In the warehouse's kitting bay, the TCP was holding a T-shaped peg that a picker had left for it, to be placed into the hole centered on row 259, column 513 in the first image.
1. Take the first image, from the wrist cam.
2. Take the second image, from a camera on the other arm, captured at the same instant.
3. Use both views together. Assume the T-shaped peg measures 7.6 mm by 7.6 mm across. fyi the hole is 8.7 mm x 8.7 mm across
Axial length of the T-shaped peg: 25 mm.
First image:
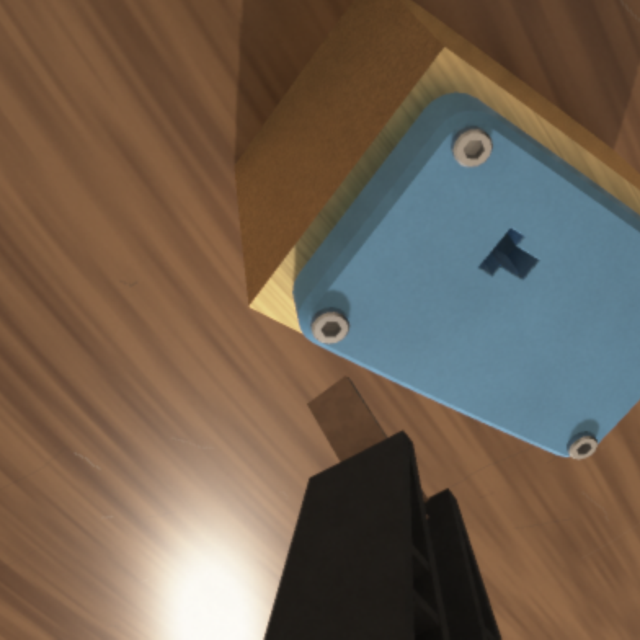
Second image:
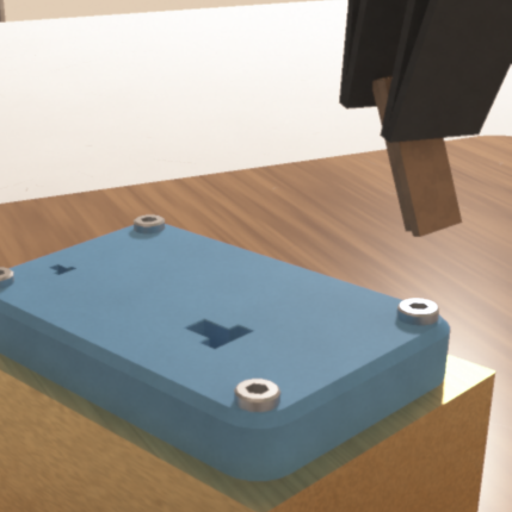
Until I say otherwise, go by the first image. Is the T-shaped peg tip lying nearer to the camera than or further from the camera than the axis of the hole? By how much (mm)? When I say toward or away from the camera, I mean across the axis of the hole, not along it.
2.6 mm further
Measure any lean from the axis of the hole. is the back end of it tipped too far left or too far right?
right
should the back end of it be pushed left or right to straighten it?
left
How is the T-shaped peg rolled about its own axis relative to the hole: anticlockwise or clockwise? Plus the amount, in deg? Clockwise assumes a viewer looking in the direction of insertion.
22° clockwise
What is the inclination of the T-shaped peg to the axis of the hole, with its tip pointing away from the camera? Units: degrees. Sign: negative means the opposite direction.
-15
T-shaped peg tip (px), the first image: (337, 399)
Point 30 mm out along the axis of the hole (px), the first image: (582, 364)
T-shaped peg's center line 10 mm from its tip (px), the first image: (365, 445)
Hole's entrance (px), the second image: (214, 331)
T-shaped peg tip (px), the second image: (427, 228)
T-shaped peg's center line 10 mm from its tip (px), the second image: (413, 168)
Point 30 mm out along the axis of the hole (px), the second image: (212, 147)
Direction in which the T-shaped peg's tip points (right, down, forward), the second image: [0.28, 0.94, 0.20]
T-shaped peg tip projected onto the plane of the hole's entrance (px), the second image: (421, 301)
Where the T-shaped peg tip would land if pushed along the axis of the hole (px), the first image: (325, 352)
